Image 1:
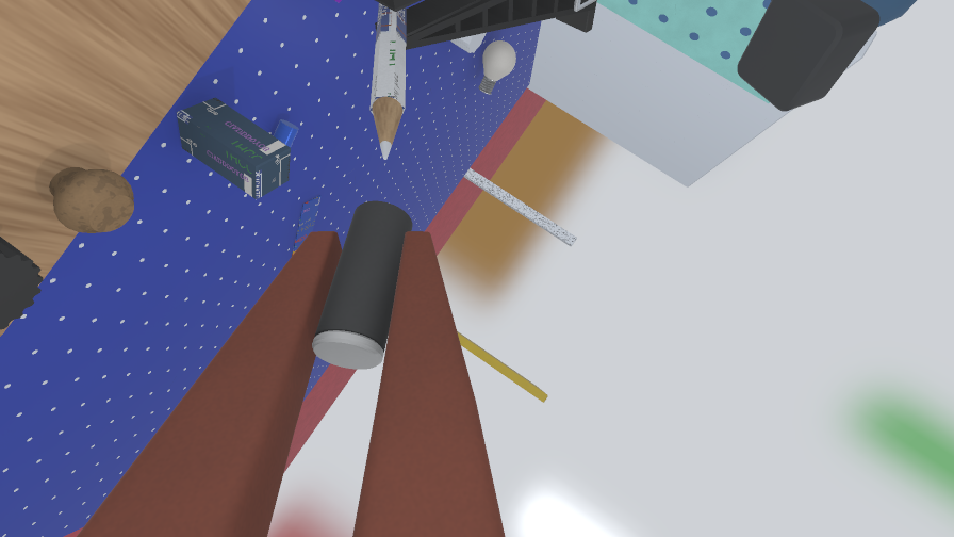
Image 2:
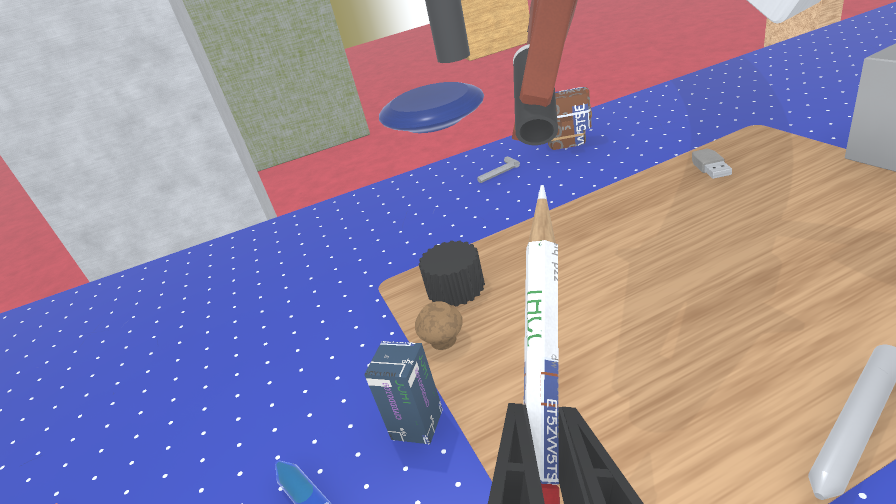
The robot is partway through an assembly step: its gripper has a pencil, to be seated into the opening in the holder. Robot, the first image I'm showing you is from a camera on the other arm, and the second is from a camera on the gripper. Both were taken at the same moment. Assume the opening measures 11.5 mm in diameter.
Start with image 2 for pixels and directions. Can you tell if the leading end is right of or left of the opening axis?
Right

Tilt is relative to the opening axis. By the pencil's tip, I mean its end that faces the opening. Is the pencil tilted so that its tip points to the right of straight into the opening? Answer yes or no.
yes

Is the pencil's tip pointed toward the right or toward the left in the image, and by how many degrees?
Toward the right, 3°

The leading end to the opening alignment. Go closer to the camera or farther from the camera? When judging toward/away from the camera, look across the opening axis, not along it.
Closer

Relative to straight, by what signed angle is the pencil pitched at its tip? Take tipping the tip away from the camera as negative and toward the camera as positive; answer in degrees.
+10°

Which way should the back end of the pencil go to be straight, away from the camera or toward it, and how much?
Toward the camera, 10 degrees.
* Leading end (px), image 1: (385, 158)
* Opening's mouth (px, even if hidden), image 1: (383, 221)
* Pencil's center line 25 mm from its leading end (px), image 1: (387, 101)
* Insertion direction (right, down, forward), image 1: [-0.10, 0.82, -0.56]
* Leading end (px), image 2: (542, 185)
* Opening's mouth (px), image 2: (536, 131)
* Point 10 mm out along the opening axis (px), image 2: (537, 154)
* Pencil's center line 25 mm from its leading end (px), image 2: (541, 257)
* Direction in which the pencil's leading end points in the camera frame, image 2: [0.06, -0.94, 0.34]
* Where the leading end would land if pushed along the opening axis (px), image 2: (539, 138)
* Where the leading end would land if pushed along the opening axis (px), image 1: (368, 215)

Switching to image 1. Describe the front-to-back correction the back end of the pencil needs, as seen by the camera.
Leaning toward the camera

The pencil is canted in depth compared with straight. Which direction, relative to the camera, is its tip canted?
Toward the camera
